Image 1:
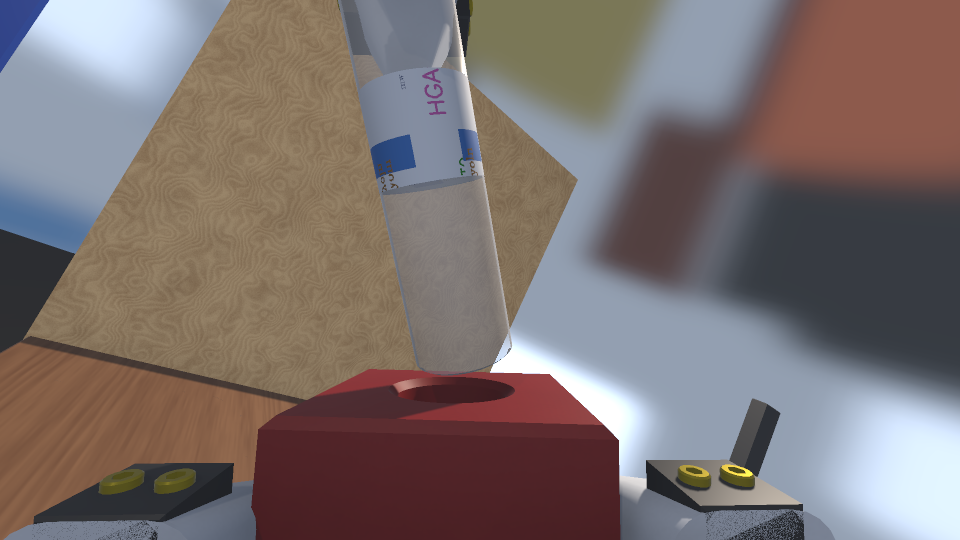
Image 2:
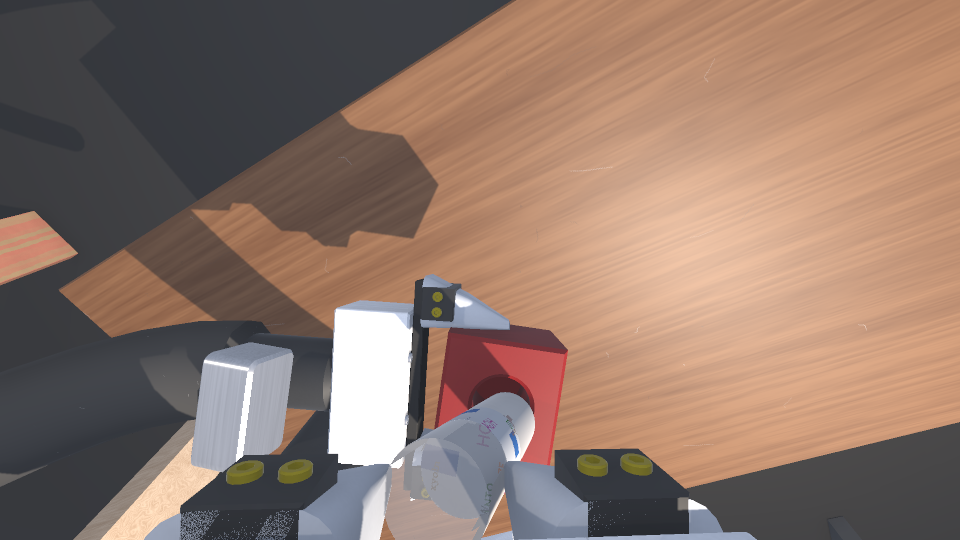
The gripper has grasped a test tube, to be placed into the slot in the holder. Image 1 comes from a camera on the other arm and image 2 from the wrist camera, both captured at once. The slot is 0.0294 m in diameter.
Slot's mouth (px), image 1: (452, 387)
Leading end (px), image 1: (465, 354)
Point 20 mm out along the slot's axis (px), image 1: (455, 312)
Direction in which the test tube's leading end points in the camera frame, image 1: [0.17, 0.97, 0.17]
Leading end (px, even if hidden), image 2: (506, 421)
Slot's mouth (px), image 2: (501, 407)
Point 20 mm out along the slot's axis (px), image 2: (503, 425)
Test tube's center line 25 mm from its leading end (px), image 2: (495, 433)
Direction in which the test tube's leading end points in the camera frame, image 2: [0.25, 0.19, 0.95]
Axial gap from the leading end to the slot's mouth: 8 mm
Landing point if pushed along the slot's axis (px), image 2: (505, 413)
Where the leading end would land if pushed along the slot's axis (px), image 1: (464, 386)
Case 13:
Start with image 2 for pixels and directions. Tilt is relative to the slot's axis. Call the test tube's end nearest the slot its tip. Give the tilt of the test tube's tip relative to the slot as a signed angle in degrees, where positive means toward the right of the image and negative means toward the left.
+12°
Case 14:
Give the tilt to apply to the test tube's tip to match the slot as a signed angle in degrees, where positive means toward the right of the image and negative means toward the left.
-12°
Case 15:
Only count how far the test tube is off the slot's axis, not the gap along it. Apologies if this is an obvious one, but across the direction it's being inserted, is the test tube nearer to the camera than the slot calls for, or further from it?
further
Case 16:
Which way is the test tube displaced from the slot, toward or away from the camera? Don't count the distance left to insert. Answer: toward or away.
away
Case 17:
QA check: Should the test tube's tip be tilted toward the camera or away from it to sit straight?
The tip should be tilted 16° toward the camera.
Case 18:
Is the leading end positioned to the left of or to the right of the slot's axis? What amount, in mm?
2 mm right
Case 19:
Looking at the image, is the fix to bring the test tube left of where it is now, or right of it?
The fix is to bring it left.
